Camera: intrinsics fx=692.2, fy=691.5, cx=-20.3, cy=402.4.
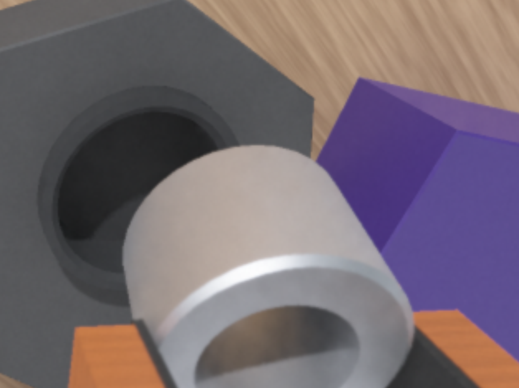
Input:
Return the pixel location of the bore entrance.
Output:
(142, 201)

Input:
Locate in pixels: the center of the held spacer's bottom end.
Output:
(229, 246)

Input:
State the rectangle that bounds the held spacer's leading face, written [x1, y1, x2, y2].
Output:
[123, 145, 342, 327]

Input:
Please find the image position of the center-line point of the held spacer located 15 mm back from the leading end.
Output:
(250, 302)

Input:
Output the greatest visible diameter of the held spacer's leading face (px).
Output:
229

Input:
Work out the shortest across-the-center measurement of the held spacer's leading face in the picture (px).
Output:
170

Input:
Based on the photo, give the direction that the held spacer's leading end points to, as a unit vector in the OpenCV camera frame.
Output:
[0.04, -0.72, 0.70]

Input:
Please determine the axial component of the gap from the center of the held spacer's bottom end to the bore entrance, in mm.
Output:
32.2

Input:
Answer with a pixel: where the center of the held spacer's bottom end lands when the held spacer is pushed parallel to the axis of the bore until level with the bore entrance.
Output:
(170, 171)

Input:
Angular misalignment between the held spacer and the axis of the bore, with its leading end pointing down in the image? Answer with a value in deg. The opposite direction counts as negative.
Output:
-6.0

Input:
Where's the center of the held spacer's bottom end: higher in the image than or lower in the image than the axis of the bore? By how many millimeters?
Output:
6.0 mm higher

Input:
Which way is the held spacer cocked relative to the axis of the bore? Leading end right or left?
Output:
right
